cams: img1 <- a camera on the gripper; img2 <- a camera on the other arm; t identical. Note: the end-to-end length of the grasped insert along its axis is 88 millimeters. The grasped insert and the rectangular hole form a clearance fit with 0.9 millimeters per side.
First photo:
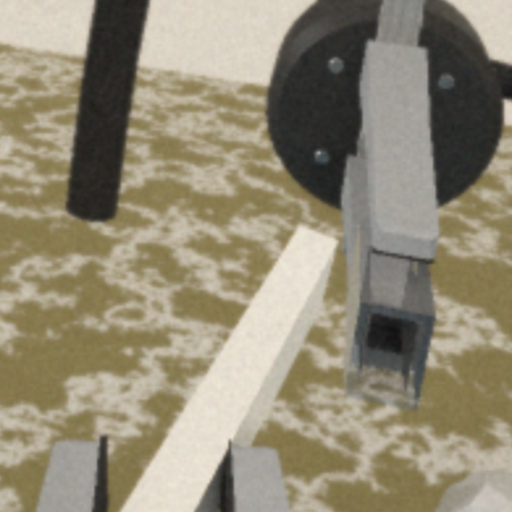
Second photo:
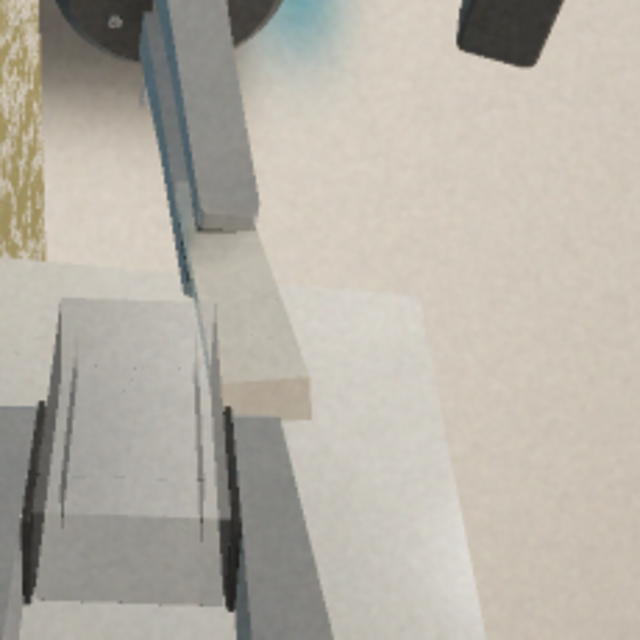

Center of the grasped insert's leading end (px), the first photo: (310, 266)
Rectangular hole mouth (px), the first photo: (388, 357)
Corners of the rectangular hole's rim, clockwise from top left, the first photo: (371, 316), (420, 325), (405, 398), (358, 388)
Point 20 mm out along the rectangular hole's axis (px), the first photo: (391, 423)
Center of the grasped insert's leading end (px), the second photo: (263, 402)
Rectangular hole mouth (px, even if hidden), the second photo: (136, 339)
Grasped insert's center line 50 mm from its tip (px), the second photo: (226, 263)
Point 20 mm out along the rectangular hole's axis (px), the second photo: (139, 254)
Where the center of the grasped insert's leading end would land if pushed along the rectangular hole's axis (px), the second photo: (267, 434)
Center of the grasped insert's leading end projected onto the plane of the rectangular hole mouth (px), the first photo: (311, 249)
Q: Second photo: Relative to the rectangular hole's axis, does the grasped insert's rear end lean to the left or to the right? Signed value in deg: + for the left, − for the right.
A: 4
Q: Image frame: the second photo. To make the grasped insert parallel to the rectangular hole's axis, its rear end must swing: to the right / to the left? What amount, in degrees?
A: Right, 4°
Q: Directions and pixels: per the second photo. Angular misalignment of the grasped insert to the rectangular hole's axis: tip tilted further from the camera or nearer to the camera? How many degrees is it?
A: Nearer, 13°
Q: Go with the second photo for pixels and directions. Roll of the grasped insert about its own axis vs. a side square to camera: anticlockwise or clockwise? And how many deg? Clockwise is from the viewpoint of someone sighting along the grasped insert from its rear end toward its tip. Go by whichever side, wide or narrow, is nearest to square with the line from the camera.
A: Anticlockwise, 11°
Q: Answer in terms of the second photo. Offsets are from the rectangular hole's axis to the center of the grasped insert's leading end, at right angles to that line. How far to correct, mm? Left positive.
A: 19 mm
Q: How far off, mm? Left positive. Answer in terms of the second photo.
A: -19 mm
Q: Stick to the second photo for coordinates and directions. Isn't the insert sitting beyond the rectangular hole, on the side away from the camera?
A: Yes
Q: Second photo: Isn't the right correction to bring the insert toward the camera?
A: Yes
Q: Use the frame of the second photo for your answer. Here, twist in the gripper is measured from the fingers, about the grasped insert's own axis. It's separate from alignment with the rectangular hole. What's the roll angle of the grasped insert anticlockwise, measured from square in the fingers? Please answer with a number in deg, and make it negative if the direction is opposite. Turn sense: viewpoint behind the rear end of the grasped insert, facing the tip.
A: -9
